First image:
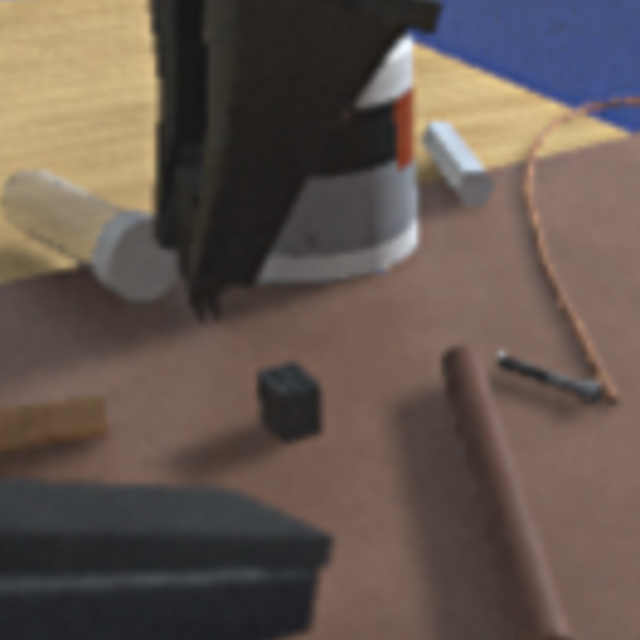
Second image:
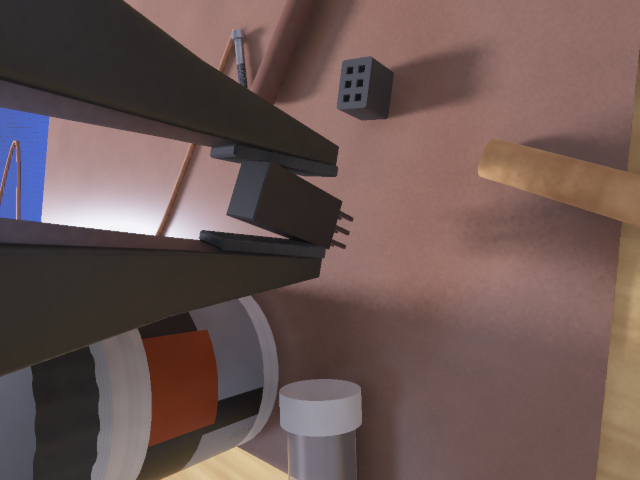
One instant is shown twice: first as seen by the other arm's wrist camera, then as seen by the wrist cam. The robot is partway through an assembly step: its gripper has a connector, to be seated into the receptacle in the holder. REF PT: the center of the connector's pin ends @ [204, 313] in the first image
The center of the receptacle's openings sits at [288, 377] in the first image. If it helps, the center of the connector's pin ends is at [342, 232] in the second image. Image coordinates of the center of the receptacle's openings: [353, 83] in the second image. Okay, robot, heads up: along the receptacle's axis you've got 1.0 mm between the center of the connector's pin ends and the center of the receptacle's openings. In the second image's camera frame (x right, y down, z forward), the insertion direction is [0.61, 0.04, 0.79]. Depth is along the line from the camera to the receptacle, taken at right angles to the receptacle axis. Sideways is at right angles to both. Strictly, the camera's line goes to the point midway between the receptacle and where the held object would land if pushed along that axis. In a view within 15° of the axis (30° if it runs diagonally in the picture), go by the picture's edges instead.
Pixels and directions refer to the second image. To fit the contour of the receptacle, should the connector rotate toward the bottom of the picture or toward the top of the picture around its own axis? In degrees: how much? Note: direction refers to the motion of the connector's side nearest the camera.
2 degrees up

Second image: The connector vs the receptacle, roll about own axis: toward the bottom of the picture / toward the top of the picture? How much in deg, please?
2 degrees down

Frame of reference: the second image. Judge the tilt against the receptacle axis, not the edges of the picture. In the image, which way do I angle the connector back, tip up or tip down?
Tip up

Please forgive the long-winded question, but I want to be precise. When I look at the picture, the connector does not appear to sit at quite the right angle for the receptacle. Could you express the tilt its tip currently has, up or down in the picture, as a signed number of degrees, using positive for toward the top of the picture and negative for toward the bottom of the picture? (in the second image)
-11°

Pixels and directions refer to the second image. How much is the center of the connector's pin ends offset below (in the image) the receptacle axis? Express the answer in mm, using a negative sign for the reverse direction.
35
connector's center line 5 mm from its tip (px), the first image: [204, 294]
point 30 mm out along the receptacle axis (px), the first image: [279, 237]
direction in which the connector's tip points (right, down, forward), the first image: [-0.05, 0.82, 0.57]
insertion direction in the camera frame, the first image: [0.04, 0.91, 0.42]
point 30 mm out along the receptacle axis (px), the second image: [269, 34]
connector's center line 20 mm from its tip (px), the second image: [291, 208]
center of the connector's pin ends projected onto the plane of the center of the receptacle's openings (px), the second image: [344, 232]
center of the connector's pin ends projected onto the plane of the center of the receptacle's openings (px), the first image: [204, 317]
